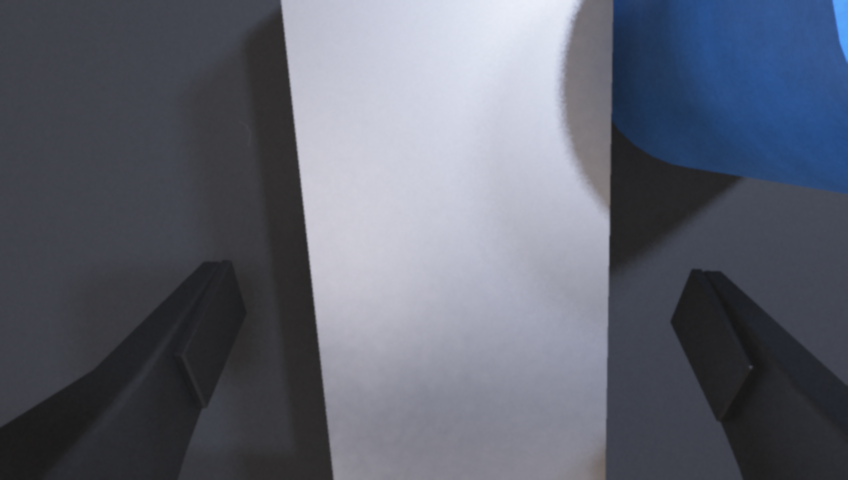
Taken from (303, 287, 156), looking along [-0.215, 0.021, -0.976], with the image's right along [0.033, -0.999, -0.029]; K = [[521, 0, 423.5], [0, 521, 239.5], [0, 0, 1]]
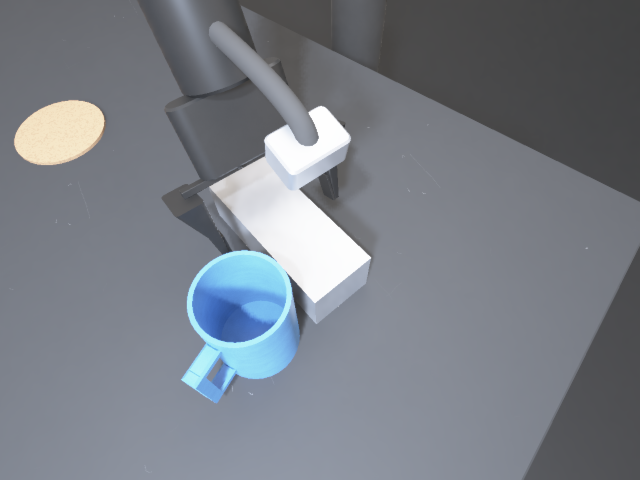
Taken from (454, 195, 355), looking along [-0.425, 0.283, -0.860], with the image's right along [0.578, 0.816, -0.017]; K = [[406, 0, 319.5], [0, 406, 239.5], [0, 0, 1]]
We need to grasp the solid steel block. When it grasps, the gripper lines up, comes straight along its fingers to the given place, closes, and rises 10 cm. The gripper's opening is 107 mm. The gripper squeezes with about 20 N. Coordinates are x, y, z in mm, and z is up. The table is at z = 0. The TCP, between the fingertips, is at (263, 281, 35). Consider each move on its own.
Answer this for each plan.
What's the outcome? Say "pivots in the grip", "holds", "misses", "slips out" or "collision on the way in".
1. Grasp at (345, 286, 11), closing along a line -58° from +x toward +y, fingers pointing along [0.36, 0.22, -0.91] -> collision on the way in
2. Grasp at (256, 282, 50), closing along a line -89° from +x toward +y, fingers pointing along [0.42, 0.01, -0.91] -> slips out
